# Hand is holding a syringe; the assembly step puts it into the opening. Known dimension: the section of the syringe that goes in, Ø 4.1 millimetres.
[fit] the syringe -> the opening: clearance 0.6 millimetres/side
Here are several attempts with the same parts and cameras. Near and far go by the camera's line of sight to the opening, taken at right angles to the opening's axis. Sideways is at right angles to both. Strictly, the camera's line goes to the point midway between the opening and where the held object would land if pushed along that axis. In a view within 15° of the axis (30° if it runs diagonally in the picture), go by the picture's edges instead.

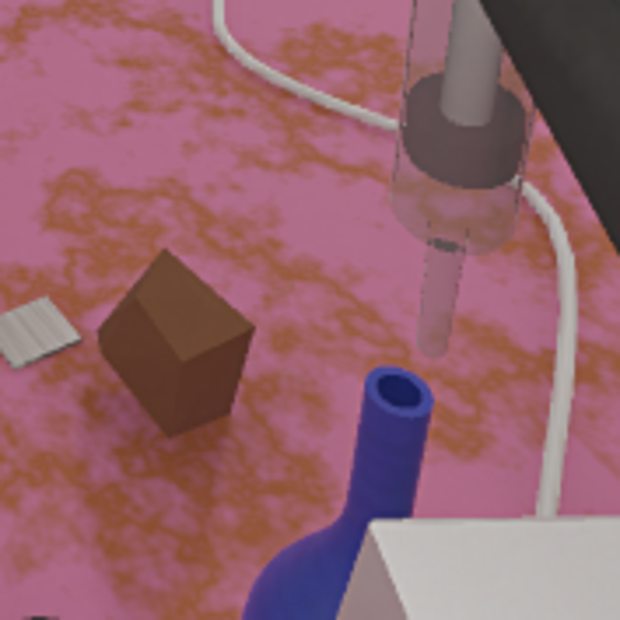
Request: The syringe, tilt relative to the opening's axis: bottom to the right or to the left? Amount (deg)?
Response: 1° right
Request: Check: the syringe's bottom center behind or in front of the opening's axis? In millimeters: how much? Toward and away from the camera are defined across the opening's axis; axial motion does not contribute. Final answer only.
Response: 1 mm in front

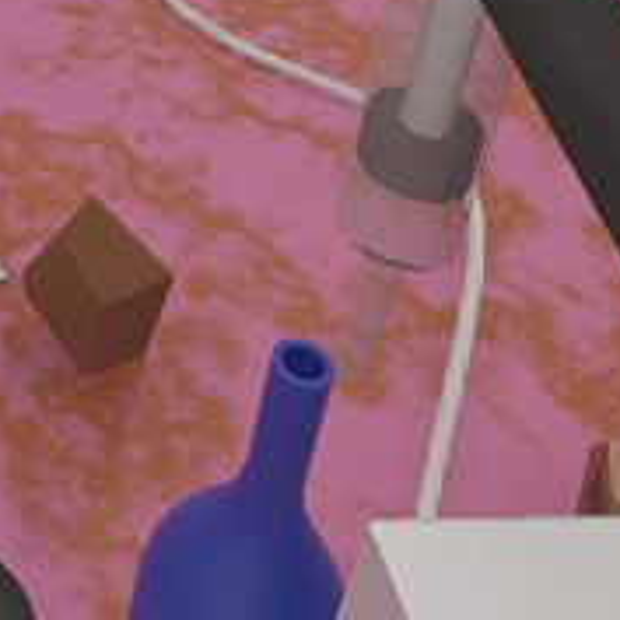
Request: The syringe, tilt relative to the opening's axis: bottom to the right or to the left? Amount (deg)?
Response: 0°
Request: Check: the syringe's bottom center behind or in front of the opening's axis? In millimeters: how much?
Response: 9 mm in front
